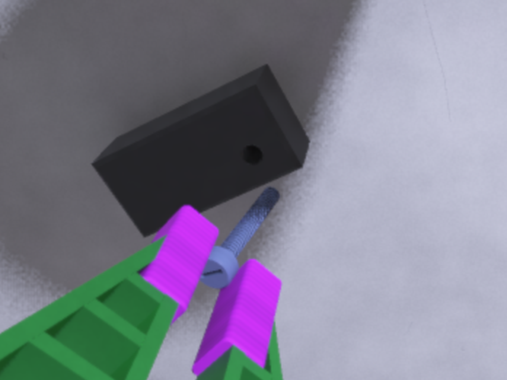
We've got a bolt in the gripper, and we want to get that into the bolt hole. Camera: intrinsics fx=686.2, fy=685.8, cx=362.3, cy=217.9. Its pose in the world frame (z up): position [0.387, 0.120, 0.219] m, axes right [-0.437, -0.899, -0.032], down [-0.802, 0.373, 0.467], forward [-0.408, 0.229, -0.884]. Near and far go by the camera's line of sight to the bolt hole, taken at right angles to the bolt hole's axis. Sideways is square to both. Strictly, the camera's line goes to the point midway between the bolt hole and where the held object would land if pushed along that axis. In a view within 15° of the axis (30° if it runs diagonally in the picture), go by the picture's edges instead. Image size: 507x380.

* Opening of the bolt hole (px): (252, 155)
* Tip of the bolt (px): (272, 193)
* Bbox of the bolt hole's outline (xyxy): [241, 145, 262, 164]
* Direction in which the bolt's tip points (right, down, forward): [0.28, -0.53, 0.80]
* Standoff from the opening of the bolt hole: 2.4 cm
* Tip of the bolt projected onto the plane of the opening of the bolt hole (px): (283, 160)
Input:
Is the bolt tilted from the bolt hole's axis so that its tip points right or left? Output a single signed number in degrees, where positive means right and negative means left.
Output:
+11
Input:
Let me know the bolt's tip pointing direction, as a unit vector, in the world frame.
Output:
[-0.02, -0.26, -0.96]
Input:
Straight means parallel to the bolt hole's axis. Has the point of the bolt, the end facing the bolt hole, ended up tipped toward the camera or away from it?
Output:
Toward the camera
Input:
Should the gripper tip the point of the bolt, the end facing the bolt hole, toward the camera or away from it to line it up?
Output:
Away from it
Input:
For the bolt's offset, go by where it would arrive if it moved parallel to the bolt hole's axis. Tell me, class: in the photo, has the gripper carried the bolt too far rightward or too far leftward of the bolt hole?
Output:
It has carried it too far rightward.
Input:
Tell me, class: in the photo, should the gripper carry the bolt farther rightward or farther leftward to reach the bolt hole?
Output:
It should carry it farther leftward.
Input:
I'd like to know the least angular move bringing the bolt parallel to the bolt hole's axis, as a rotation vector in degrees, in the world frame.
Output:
[15, -1, 0]
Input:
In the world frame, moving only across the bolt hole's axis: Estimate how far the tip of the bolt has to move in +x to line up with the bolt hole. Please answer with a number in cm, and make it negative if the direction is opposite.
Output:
+0.6
